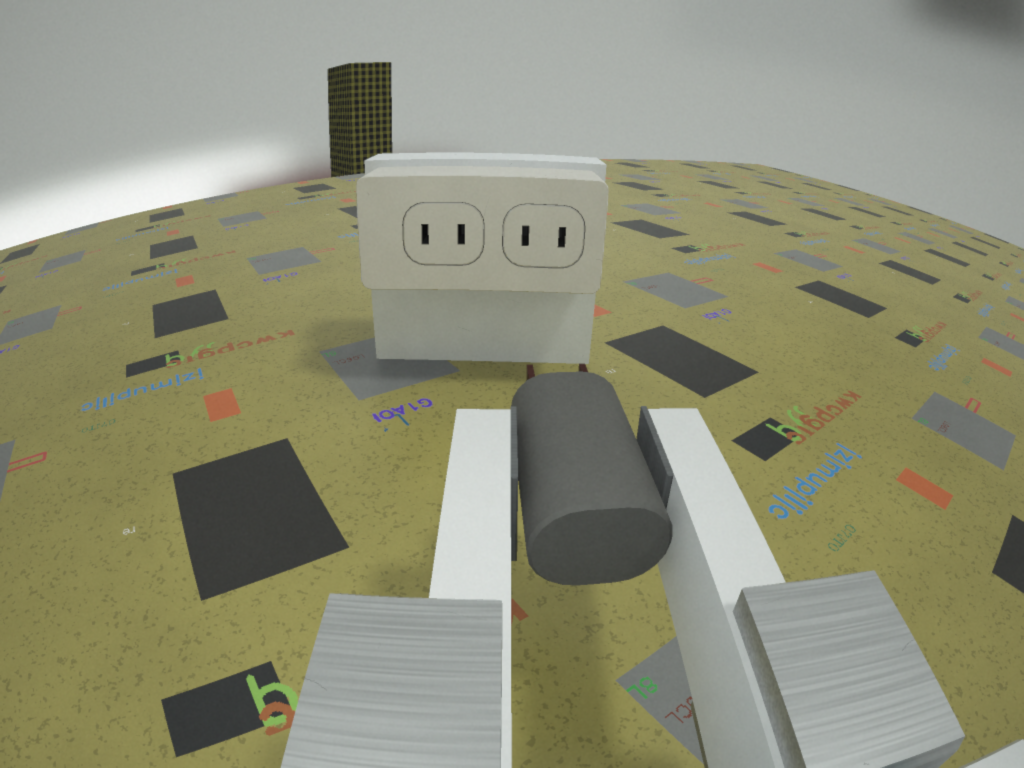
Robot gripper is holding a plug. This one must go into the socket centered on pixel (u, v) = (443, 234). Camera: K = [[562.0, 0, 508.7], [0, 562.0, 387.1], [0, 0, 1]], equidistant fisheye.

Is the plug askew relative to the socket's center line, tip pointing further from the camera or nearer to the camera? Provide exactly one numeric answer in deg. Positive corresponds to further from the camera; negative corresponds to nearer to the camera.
+1
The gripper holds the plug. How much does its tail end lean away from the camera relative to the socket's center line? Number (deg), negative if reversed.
-1
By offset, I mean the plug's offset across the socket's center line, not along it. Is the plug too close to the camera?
No.
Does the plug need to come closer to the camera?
Yes.
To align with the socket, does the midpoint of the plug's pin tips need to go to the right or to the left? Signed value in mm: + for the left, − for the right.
+35.8
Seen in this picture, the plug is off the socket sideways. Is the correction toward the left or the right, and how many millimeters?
Toward the left, 35.8 mm
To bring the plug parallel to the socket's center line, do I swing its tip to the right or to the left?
Right
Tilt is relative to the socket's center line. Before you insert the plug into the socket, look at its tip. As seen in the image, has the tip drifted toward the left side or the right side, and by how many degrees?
The left side, 3 degrees
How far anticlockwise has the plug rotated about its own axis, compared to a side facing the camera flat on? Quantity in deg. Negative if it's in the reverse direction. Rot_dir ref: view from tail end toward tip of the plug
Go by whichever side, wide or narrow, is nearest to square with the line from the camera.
-16
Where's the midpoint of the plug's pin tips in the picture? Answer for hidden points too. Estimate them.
(555, 374)
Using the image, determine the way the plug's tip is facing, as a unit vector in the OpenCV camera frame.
[-0.06, -0.49, 0.87]
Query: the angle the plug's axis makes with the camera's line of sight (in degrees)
29
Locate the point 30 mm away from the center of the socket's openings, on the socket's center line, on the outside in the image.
(432, 258)
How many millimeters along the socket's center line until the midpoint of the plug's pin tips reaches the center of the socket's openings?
70.5 mm
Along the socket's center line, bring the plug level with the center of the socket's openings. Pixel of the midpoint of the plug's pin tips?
(540, 281)
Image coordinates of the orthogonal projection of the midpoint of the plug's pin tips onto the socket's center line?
(409, 307)
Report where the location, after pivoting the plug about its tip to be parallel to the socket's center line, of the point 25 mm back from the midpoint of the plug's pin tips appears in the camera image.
(563, 432)
